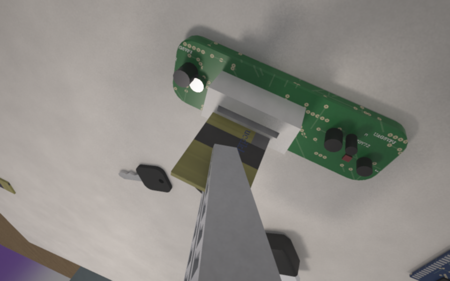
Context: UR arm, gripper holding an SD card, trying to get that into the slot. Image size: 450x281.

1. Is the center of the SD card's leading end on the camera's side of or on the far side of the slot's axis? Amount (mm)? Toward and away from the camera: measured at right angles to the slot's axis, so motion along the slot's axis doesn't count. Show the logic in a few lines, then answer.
Leading end at (240, 126), slot at (247, 121)
Gap along the axis ≈ 0.2 mm
Pushed straight in, it lands at (240, 126)
Its miss has a component of 7.1 px away from the camera
Scale that way ≈ 2.03 px/mm
Offset = 7.1 / 2.03 = 3.5 mm
Answer: Far side, 3.5 mm

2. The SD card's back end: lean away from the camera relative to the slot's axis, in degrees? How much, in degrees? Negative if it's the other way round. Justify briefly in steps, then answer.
Leading end at (240, 126)
10 mm back along its center line: (231, 143)
If it were straight, that would be at (231, 143)
The difference has a component of 0.7 px away from the camera
At about 1.98 px/mm, that's 0.7 / 1.98 = 0.4 mm
Its back end leans asin(0.4 / 10) = 2° that way, so its leading end points towards the camera
Answer: 2

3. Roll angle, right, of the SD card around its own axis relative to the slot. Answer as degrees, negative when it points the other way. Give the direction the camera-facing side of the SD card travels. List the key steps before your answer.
Across its leading end, its midline runs from (212, 113) to (269, 140)
Matched to the slot, that would run from (212, 113) to (269, 140)
So it's rolled about 0°
Answer: 0

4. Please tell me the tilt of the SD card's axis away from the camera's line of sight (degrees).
43°

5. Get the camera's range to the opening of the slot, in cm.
9.8 cm

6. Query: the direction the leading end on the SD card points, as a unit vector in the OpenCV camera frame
[0.37, -0.64, 0.68]

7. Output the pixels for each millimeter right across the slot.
2.7
